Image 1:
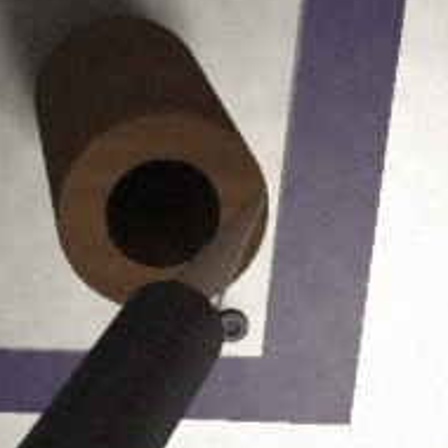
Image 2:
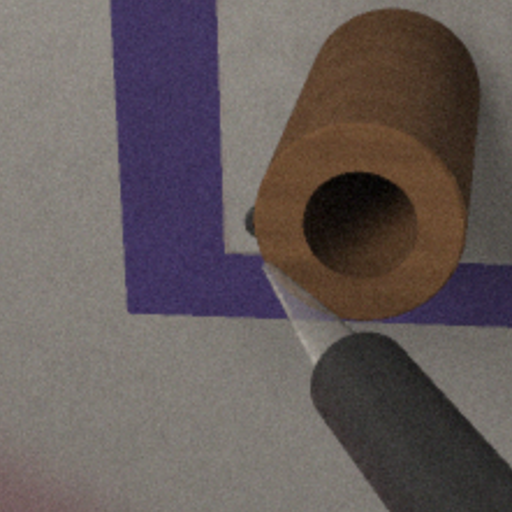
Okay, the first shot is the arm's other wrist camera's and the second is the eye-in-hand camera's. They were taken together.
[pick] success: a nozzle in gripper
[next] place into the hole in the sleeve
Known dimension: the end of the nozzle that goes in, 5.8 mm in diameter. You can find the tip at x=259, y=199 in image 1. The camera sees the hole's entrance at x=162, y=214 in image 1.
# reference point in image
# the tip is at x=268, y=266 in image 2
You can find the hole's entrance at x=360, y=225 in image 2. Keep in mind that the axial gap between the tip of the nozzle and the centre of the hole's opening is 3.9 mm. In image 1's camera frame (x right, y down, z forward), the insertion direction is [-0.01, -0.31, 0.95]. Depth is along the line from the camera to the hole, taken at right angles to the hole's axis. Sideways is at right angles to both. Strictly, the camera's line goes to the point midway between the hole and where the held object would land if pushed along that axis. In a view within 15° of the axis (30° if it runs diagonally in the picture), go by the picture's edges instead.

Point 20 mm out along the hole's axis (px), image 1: x=188, y=283
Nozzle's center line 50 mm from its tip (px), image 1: x=106, y=427
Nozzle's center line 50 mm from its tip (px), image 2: x=431, y=467
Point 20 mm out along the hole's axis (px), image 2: x=339, y=306
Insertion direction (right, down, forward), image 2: [-0.02, -0.38, 0.93]
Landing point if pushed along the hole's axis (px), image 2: x=274, y=251
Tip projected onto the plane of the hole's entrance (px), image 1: x=252, y=187

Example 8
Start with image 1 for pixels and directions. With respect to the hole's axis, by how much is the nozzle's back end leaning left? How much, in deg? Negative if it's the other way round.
+22.2

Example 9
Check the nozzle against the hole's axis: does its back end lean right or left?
Left

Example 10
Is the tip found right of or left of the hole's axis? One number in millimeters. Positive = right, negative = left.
+9.6

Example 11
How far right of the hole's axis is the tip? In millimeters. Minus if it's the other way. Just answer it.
+9.6

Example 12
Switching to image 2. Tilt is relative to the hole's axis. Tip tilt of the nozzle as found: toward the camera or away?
As found, the tip is tilted 11.5° away from the camera.

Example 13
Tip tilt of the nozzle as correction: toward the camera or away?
As correction, the tip should be tilted 11.5° toward the camera.

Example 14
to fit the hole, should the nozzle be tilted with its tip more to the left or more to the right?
right

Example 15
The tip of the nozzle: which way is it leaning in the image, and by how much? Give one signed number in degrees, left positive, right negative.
20.4°
